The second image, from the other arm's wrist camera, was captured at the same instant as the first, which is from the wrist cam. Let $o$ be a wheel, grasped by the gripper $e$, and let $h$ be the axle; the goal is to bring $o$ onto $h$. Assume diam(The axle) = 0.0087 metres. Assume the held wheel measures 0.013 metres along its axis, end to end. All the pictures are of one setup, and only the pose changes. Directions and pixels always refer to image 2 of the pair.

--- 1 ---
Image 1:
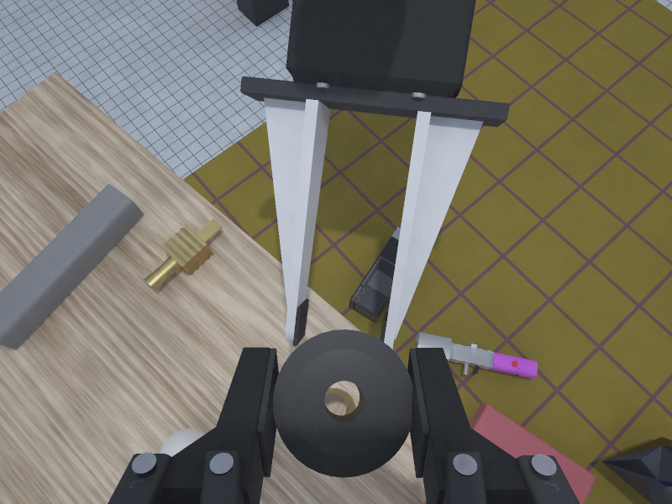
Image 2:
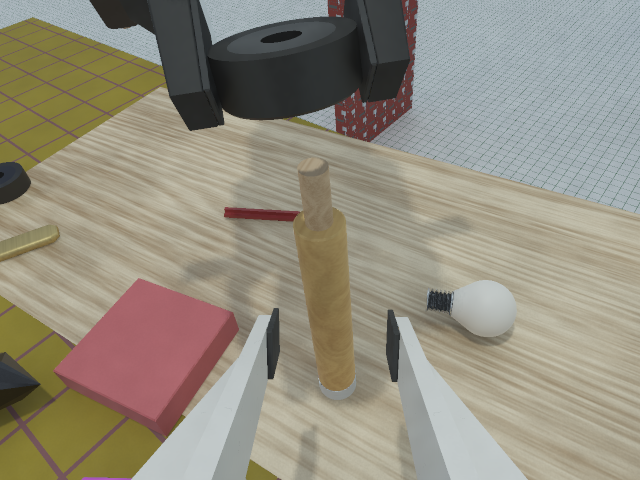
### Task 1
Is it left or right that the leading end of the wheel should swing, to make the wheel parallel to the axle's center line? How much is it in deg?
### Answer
4 deg left

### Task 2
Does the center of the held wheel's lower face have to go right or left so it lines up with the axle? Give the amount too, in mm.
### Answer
2.9 mm right

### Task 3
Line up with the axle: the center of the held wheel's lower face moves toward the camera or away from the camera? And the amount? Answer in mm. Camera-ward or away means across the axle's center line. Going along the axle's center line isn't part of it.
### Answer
1.4 mm away
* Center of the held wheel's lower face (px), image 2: [292, 92]

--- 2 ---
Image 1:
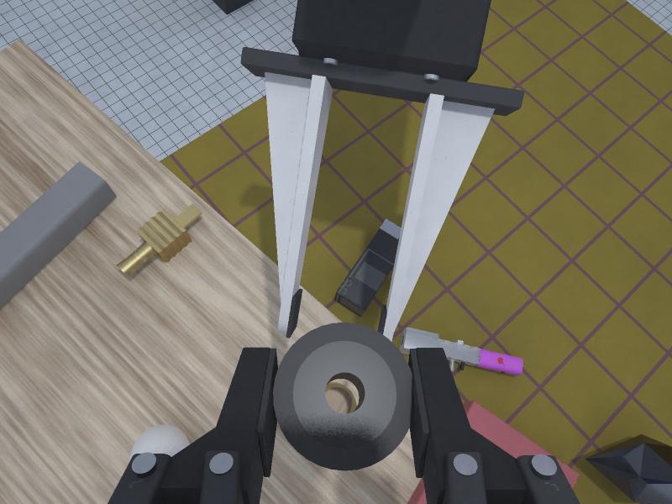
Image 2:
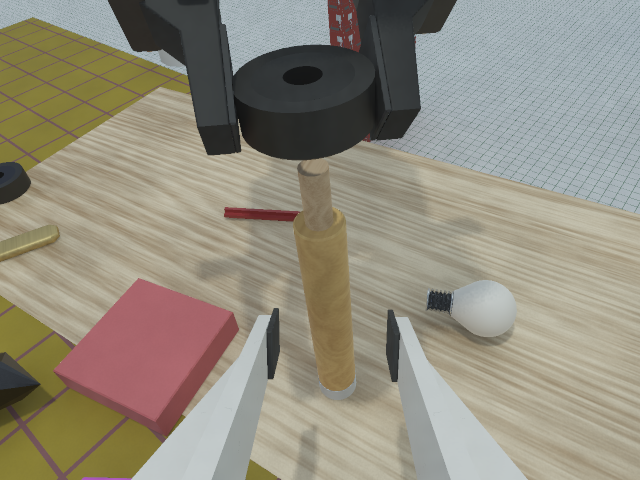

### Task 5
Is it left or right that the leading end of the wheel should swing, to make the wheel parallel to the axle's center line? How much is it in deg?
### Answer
0 deg

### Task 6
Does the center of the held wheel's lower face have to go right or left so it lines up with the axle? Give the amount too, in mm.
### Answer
0.0 mm

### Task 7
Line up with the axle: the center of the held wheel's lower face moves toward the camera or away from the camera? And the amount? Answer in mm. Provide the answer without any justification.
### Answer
0.3 mm away
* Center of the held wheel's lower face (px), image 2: [307, 122]

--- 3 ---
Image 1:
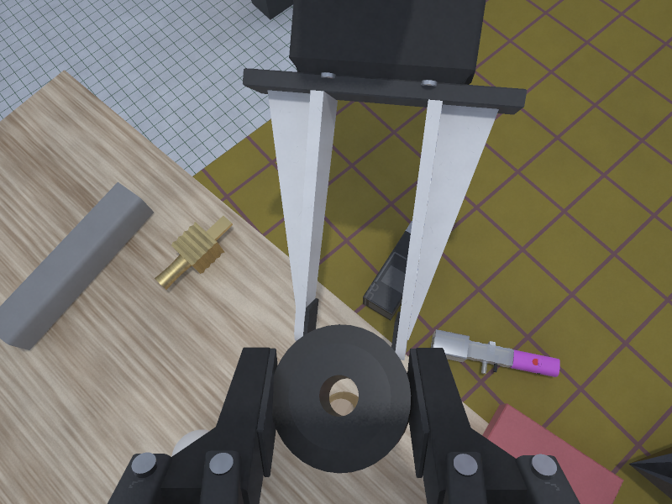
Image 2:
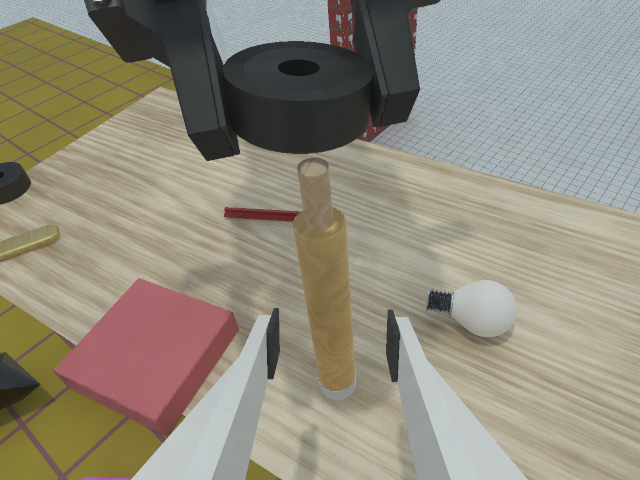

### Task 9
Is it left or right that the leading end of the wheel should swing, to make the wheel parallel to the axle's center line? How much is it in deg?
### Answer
7 deg right

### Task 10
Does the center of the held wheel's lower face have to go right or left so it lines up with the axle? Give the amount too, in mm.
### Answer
2.1 mm right

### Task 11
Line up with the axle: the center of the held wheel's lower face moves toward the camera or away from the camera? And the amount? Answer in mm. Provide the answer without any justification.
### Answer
3.7 mm away
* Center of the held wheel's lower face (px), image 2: [298, 118]

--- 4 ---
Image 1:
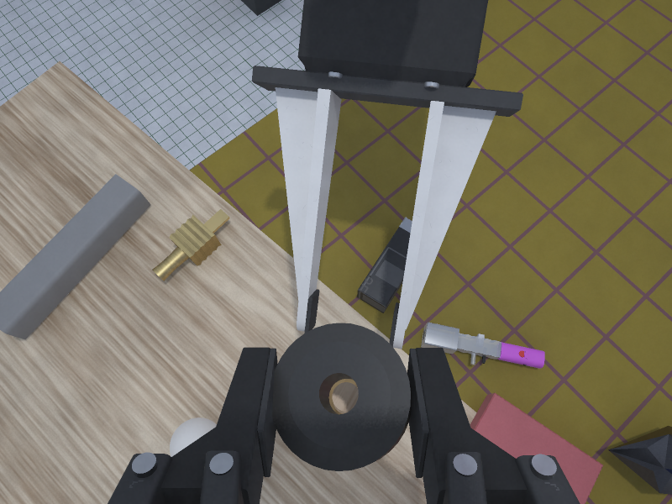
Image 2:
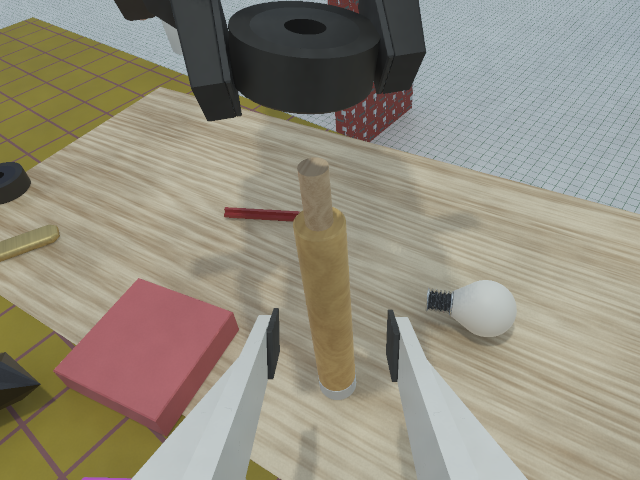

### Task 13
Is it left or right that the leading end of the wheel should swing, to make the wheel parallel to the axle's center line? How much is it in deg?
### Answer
9 deg right

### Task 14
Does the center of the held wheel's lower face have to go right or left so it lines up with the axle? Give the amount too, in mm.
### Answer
0.1 mm right

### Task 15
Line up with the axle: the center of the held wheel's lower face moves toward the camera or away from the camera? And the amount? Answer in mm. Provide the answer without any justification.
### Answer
1.8 mm toward
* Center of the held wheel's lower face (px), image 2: [302, 80]

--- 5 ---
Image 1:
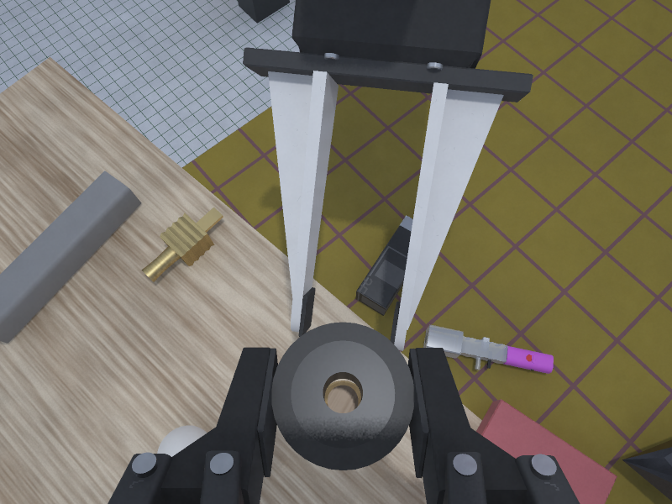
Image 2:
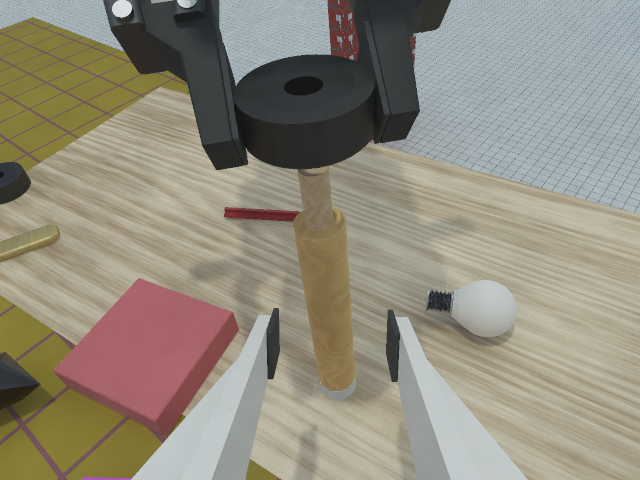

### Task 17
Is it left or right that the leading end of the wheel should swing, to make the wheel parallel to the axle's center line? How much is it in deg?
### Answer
0 deg

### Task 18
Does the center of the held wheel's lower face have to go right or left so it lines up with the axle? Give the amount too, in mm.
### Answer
0.0 mm

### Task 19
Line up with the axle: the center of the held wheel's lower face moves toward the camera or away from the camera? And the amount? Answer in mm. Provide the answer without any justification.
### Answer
0.0 mm
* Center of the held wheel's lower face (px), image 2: [308, 131]
